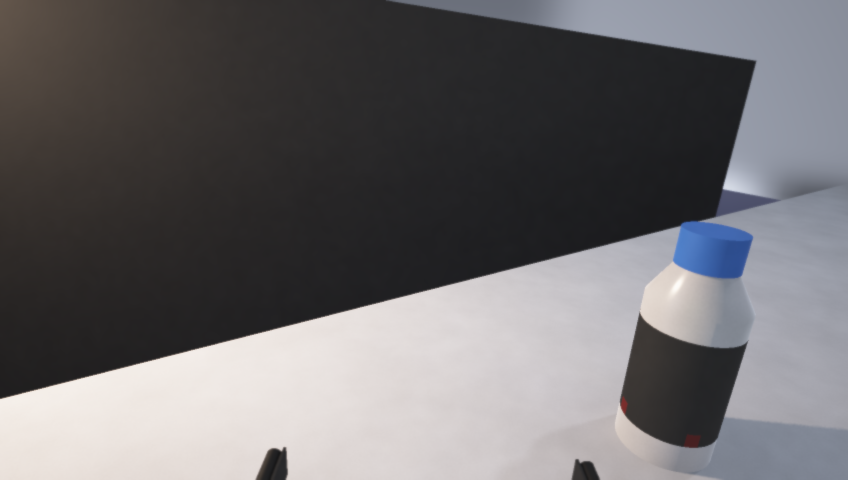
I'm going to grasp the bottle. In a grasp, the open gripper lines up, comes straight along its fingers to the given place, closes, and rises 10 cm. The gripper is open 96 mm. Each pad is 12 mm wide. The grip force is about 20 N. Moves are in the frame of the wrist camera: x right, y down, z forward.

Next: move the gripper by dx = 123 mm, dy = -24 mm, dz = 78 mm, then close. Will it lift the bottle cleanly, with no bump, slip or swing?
Yes.

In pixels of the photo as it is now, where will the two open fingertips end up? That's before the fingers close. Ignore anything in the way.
[578, 338] and [766, 346]

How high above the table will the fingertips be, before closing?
54 mm
